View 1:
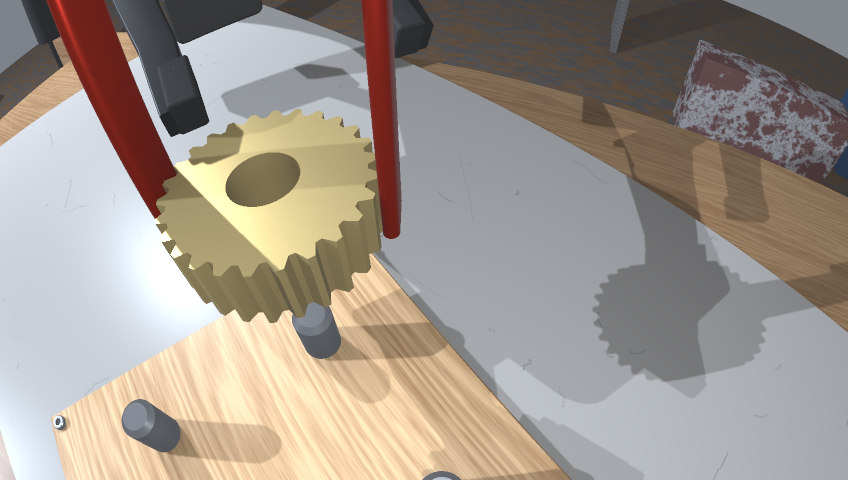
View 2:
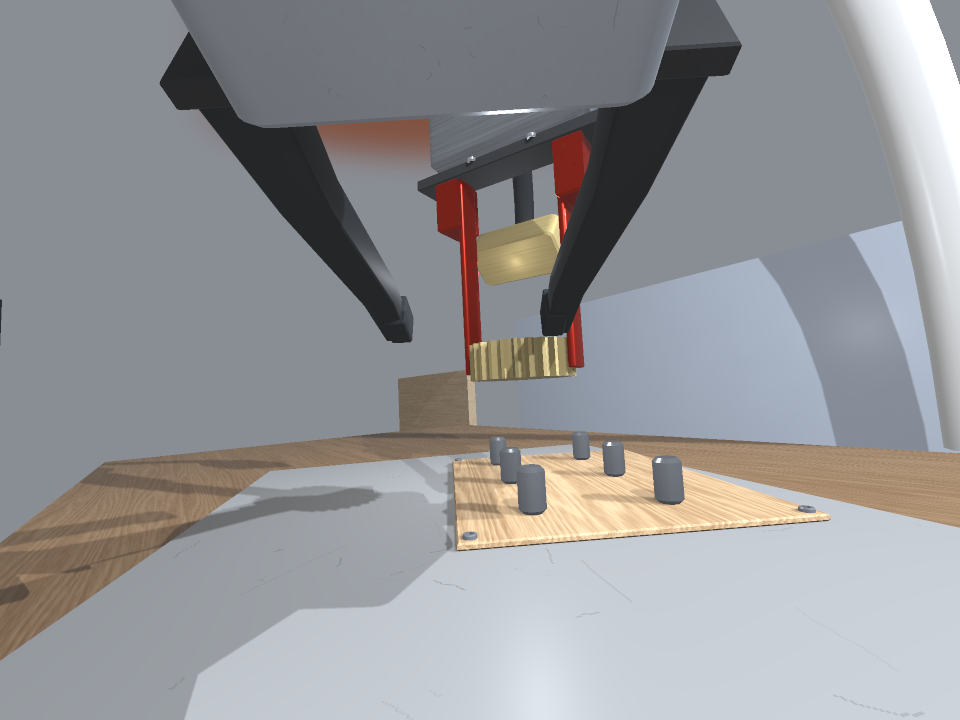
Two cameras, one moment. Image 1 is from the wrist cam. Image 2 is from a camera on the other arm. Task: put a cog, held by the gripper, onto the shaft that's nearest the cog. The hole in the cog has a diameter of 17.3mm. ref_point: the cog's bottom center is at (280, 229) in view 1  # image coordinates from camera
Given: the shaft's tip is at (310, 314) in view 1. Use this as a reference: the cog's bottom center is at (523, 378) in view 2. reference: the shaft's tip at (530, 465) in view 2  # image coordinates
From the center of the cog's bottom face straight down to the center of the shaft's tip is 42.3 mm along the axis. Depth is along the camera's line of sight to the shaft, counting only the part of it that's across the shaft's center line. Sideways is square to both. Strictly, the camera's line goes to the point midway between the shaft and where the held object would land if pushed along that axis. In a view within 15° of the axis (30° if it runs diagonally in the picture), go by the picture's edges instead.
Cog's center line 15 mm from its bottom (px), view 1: (264, 185)
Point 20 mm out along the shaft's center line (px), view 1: (296, 279)
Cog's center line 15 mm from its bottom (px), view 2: (521, 348)
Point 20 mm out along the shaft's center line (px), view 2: (527, 424)
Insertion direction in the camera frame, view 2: [0.05, 1.00, -0.08]
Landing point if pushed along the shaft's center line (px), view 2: (528, 465)
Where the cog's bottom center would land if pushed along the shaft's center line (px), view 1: (314, 314)
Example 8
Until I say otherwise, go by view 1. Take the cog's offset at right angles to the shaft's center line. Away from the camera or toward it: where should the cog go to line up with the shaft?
Away from it
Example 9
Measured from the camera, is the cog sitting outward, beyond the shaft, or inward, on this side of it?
Inward
